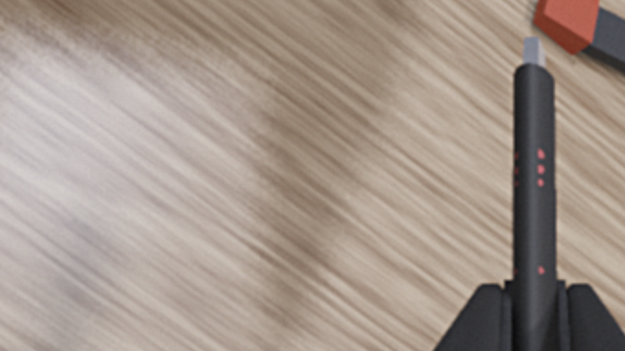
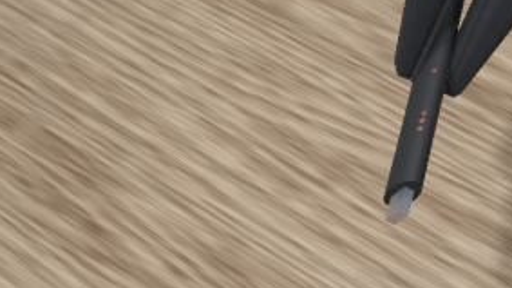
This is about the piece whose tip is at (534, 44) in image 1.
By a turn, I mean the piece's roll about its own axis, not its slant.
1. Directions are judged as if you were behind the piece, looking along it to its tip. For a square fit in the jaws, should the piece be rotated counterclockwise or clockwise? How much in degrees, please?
10° clockwise
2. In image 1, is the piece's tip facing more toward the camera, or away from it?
Away
